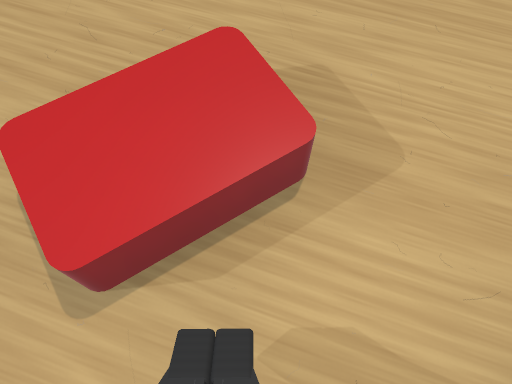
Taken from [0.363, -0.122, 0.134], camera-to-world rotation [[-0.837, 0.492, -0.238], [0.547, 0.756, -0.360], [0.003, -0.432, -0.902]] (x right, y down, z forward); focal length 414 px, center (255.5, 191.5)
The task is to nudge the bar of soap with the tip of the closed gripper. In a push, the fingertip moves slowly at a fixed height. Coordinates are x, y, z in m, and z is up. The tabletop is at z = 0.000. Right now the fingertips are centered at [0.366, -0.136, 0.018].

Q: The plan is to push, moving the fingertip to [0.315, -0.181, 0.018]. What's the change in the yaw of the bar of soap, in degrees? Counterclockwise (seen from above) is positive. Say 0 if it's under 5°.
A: 20

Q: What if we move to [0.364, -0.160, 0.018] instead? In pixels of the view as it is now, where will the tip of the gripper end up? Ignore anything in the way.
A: [179, 269]

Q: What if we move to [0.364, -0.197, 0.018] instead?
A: [121, 172]

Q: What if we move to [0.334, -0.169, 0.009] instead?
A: [251, 203]
